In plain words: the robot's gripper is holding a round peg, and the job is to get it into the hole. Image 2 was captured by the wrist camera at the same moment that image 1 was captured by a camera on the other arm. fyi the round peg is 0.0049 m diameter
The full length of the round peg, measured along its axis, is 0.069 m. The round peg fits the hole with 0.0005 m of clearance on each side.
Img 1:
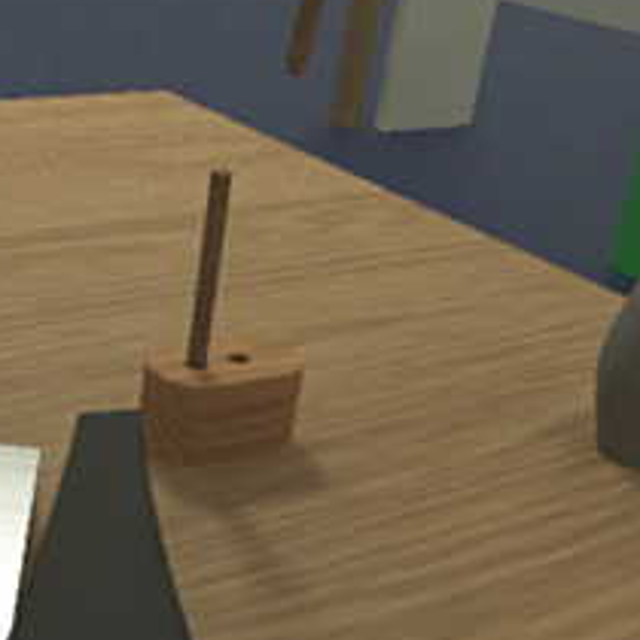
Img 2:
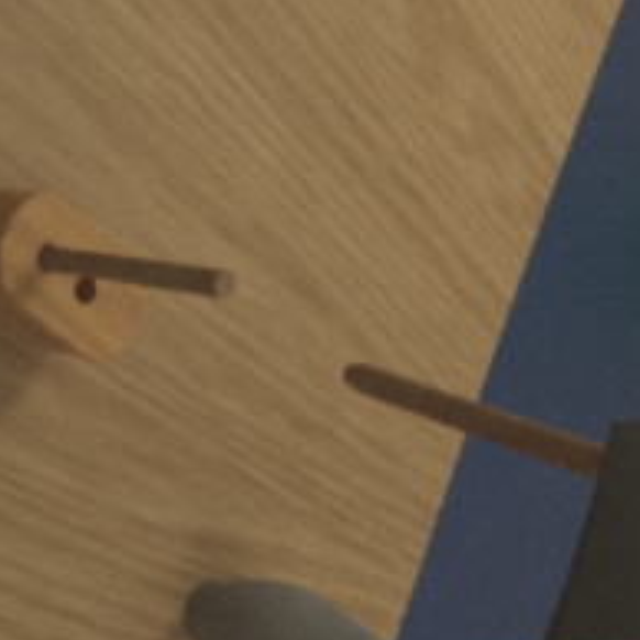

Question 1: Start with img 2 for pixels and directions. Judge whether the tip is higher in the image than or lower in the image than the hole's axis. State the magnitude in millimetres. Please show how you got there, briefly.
Tip at [348, 372], hole at [85, 290]
Gap along the axis ≈ 72.2 mm
Pushed straight in, it lands at [64, 317]
Its miss has a component of 30.3 px down in the image
Scale that way ≈ 5.1 px/mm
Offset = 30.3 / 5.1 = 5.9 mm
Answer: lower, 5.9 mm
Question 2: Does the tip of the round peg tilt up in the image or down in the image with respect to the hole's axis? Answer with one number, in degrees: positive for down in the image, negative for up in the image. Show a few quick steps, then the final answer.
Tip at [348, 372]
30 mm back along its center line: [502, 428]
If it were straight, that would be at [511, 403]
The difference has a component of 26.4 px down in the image
At about 6.91 px/mm, that's 26.4 / 6.91 = 3.8 mm
Its rear end leans asin(3.8 / 30) = 7° that way, so its tip points up in the image
Answer: -7
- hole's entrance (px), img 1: [237, 358]
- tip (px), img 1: [294, 73]
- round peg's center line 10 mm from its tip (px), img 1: [305, 28]
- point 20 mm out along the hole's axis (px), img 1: [249, 284]
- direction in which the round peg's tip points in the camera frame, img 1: [-0.15, 0.83, 0.53]
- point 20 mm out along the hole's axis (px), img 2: [151, 301]
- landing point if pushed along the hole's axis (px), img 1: [247, 371]
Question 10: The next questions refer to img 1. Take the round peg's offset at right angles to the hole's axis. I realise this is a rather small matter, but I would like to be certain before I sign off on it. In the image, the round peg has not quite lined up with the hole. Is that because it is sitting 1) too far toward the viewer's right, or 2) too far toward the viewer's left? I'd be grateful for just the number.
1
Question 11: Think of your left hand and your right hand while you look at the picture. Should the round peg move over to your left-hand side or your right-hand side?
It should move over to the left-hand side.
